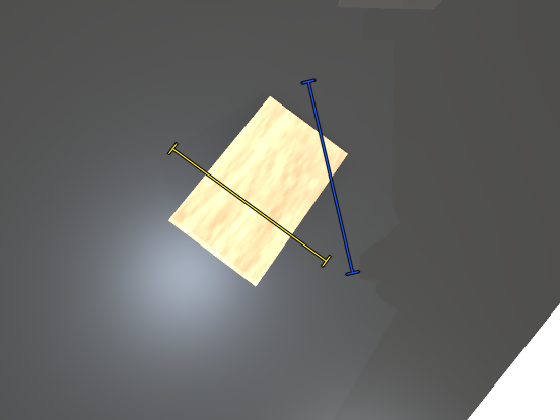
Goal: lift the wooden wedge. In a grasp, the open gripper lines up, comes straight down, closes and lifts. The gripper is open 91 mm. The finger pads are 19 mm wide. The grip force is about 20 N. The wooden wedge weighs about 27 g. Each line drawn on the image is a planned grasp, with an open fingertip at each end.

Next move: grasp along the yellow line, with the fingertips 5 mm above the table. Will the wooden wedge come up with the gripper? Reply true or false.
true
